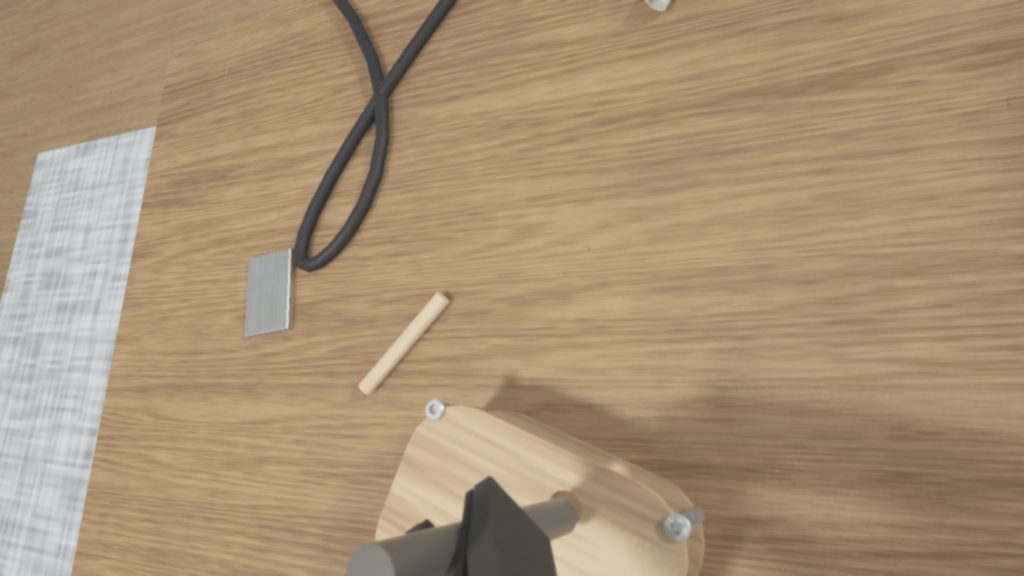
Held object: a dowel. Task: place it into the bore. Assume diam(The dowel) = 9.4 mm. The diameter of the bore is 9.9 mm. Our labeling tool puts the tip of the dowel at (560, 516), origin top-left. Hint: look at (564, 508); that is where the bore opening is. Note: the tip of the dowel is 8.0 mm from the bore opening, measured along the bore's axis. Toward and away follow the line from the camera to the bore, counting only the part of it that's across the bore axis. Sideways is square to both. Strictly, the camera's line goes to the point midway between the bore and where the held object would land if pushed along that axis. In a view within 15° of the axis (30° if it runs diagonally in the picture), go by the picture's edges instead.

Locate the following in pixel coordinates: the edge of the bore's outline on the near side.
(580, 504)
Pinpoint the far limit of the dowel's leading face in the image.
(544, 521)
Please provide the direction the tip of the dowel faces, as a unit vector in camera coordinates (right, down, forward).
[0.44, 0.21, 0.87]
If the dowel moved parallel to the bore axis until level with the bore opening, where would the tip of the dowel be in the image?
(570, 513)
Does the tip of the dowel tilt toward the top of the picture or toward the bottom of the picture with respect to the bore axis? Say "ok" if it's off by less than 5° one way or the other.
ok
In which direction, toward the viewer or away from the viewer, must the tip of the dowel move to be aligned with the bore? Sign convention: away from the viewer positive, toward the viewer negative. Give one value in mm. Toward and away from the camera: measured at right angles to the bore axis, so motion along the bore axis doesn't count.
+1.5
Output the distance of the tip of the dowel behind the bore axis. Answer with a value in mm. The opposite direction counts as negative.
-1.5
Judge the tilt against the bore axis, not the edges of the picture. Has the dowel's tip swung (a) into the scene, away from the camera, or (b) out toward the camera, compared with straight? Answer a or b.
b
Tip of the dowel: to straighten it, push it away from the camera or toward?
Away
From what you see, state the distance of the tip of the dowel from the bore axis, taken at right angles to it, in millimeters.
2.2
